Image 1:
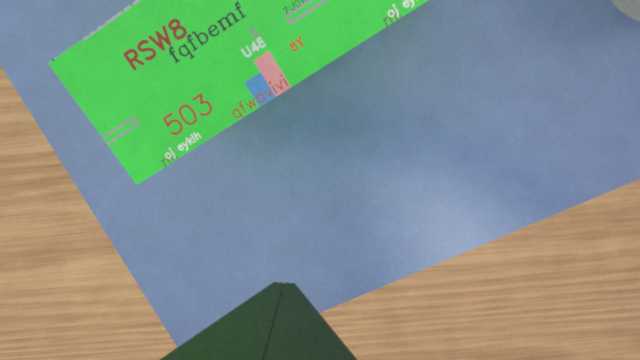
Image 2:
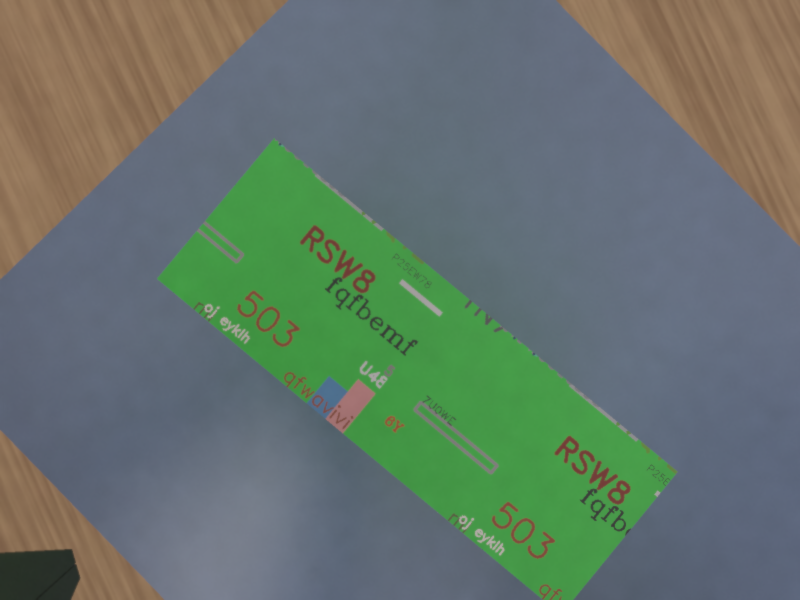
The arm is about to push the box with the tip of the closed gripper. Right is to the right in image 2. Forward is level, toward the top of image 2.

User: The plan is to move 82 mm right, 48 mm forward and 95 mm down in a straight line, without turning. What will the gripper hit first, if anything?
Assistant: The box
